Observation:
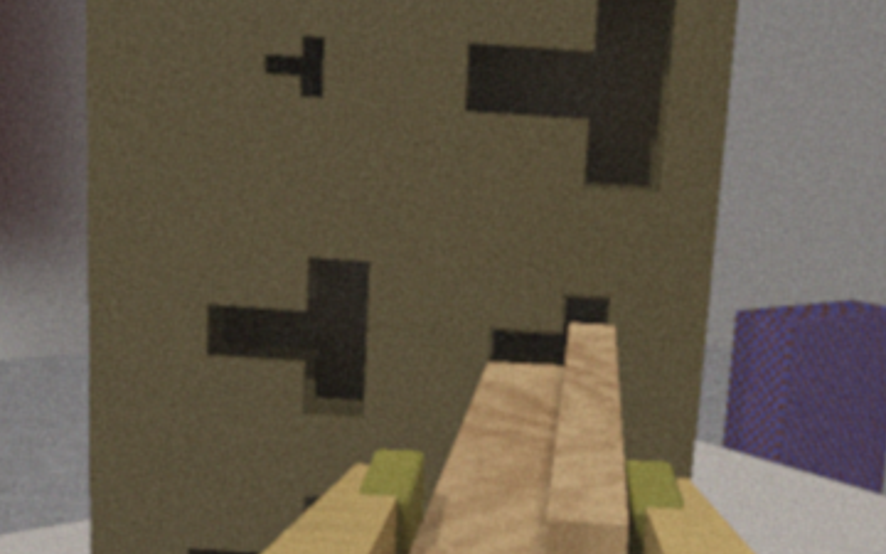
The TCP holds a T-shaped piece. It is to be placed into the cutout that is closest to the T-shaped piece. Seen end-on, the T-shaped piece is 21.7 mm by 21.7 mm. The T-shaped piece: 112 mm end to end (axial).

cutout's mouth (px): (548, 352)
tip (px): (549, 384)
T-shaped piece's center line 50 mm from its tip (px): (536, 458)
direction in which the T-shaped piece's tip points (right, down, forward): [0.05, -0.22, 0.97]
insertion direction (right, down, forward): [0.01, -0.22, 0.98]
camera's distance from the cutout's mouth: 27.3 cm

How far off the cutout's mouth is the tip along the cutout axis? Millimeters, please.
Can't tell exactly when looking along the axis: roughly 26 to 54 mm. A look from the side would help.
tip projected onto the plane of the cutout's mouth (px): (547, 348)

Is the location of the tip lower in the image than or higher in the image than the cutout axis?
higher

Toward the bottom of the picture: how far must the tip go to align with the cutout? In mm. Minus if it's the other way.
0.9

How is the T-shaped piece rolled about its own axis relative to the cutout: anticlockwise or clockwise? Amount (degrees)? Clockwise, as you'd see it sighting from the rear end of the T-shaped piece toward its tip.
anticlockwise, 1°

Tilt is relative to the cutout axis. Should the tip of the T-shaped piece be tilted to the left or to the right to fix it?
The tip should be tilted to the left.
